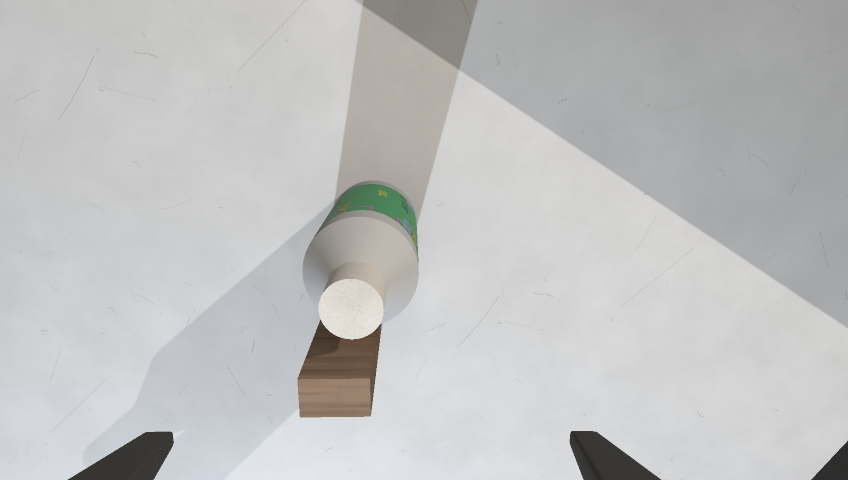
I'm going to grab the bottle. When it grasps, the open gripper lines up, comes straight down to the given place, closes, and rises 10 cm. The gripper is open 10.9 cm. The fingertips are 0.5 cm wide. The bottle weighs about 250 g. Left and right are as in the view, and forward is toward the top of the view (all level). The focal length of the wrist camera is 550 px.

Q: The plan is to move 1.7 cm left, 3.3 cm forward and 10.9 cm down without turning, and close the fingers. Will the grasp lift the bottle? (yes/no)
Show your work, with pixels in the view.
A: Open fingertips: (227, 223) and (471, 225)
Their height above the table: 13.8 cm
Way in: clear.
Between the pads: nothing. They close 1.6 cm to the side of it.
Answer: no

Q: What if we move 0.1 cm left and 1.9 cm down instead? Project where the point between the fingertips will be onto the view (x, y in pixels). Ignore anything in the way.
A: (374, 399)

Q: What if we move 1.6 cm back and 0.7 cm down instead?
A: (376, 470)
